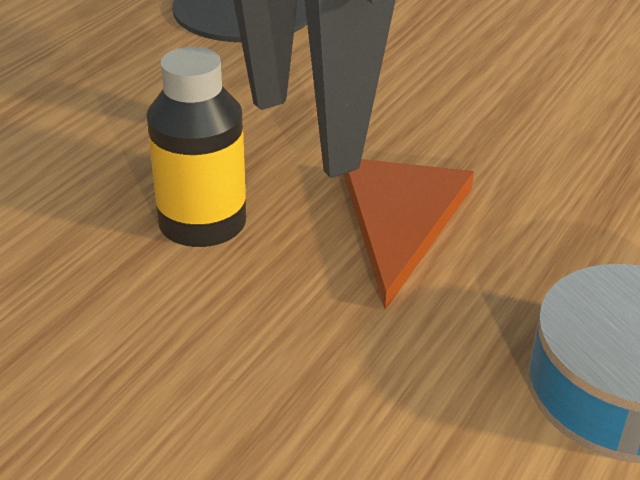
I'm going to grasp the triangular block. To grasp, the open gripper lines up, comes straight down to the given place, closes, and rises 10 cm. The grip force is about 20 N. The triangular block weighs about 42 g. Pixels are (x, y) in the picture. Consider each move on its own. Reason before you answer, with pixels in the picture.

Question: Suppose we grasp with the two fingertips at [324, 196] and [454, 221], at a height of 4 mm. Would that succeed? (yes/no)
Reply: Way in: clear.
The fingers overlap it by 8 mm from their tips.
Width at the pads: 57 mm
Once gripped, the pads press on it about 20° from head-on.
Weight: about 42 g
Center of mass: [401, 211], 3 mm horizontally from the middle of where it's gripped
The pads can hold that.
Answer: yes

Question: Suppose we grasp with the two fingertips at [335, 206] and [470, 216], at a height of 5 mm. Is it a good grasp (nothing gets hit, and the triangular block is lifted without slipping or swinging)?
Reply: Way in: clear.
The fingers overlap it by 7 mm from their tips.
Width at the pads: 55 mm
Once gripped, the pads press on it about 20° from head-on.
Weight: about 42 g
Center of mass: [401, 211], 2 mm horizontally from the middle of where it's gripped
The pads can hold that.
Answer: Yes.

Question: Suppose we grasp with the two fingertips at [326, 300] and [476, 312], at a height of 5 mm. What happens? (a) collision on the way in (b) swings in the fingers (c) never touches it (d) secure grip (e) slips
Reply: Way in: clear.
The fingers overlap it by 7 mm from their tips.
Width at the pads: 3 mm
Once gripped, the pads press on it about 20° from head-on.
Weight: about 42 g
Center of mass: [401, 211], 68 mm horizontally from the middle of where it's gripped
The pads can hold that.
Answer: d

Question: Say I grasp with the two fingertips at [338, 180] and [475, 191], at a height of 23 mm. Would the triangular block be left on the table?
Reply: Way in: clear.
Between the pads: nothing. They close 11 mm short of it.
Answer: Yes

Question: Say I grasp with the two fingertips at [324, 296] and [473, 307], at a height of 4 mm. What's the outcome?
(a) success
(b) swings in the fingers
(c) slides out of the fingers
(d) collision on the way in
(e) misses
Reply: Way in: clear.
The fingers overlap it by 8 mm from their tips.
Width at the pads: 7 mm
Once gripped, the pads press on it about 20° from head-on.
Weight: about 42 g
Center of mass: [401, 211], 65 mm horizontally from the middle of where it's gripped
The pads can hold that.
Answer: a
